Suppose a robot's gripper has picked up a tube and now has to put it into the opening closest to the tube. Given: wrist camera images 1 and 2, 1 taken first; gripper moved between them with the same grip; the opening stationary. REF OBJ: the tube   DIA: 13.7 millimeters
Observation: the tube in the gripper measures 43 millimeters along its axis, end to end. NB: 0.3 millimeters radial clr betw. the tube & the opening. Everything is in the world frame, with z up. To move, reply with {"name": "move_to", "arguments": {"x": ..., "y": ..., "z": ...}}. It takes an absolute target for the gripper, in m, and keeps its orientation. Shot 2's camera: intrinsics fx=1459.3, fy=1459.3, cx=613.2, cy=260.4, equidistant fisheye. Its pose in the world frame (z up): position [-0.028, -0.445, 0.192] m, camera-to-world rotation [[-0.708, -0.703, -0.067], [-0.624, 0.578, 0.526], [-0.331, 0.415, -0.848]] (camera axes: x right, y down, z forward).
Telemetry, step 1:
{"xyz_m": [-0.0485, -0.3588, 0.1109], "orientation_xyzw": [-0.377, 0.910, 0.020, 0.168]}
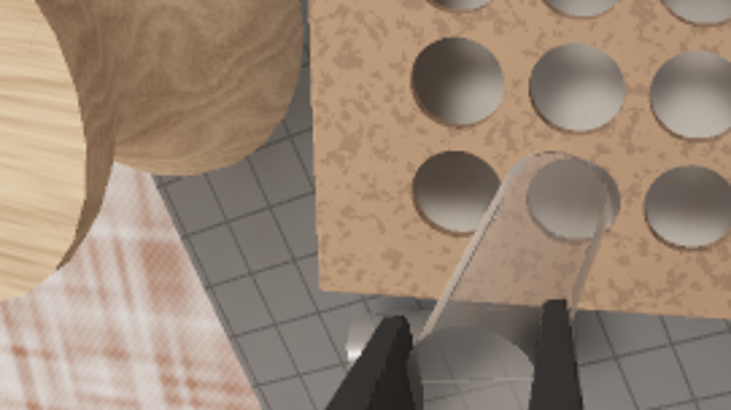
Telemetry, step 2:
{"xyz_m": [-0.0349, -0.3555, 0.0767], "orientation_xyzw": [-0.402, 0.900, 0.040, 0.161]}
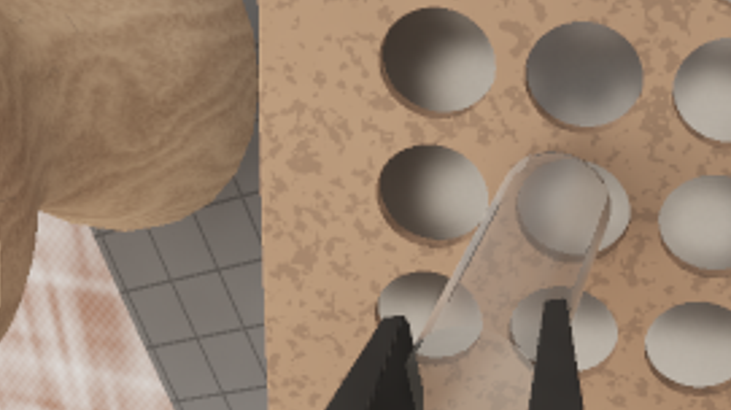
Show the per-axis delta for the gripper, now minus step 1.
[0.0136, 0.0033, -0.0342]
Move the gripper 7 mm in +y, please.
{"name": "move_to", "arguments": {"x": -0.0349, "y": -0.3485, "z": 0.0767}}
